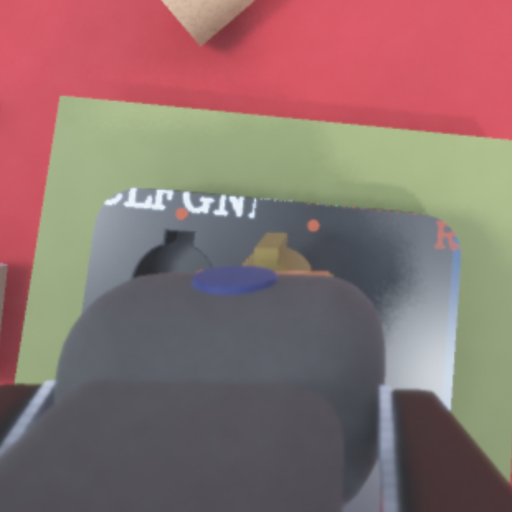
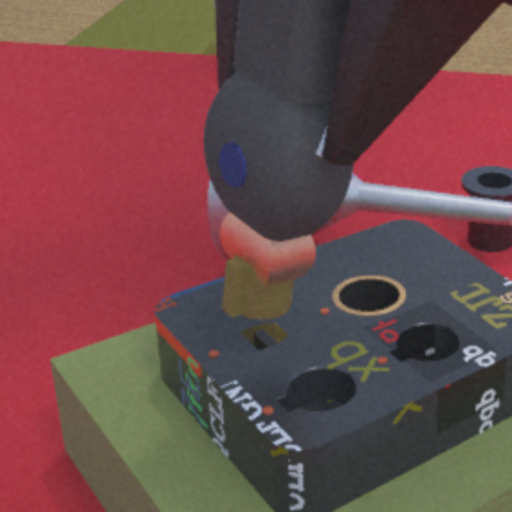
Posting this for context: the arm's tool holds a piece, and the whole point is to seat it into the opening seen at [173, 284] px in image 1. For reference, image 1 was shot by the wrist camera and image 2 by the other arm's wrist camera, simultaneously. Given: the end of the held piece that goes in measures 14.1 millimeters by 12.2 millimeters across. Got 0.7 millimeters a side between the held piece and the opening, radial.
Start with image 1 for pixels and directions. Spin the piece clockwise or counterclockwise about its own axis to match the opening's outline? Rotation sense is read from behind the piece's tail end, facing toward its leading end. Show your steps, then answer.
Across its leading end, its midline runs from (239, 284) to (313, 285)
Matched to the opening, that would run from (239, 281) to (313, 288)
So it's rolled about 5° counterclockwise
Final answer: clockwise

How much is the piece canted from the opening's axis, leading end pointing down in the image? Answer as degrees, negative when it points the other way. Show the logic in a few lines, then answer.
Leading end at (276, 284)
50 mm back along its center line: (188, 471)
If it were straight, that would be at (223, 379)
The difference has a component of 94.5 px down in the image
At about 14.23 px/mm, that's 94.5 / 14.23 = 6.6 mm
Its tail end leans asin(6.6 / 50) = 8° that way, so its leading end points up in the image
Final answer: -8

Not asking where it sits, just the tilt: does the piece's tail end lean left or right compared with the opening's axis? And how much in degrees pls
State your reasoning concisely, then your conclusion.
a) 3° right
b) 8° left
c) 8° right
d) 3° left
Leading end at (276, 284)
50 mm back along its center line: (188, 471)
If it were straight, that would be at (223, 379)
The difference has a component of 33.8 px left
At about 13.66 px/mm, that's 33.8 / 13.66 = 2.5 mm
Its tail end leans asin(2.5 / 50) = 3° that way, so its leading end points right
Final answer: d

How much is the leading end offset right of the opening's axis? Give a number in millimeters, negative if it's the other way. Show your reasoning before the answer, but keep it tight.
Leading end at (276, 284), opening at (173, 284)
Gap along the axis ≈ 11.4 mm
Pushed straight in, it lands at (281, 275)
Its miss has a component of 108.3 px right
Scale that way ≈ 5.93 px/mm
Offset = 108.3 / 5.93 = 18.3 mm
Final answer: 18.3

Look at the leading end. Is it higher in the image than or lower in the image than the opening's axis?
higher
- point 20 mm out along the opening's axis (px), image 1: (137, 304)
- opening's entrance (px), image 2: (321, 388)
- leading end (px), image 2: (260, 304)
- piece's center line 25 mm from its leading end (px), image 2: (273, 195)
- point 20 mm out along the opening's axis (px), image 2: (319, 304)
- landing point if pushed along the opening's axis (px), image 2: (263, 350)

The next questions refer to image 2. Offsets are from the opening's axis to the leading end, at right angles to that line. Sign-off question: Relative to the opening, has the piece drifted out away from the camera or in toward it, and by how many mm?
Out away from the camera, 14.4 mm
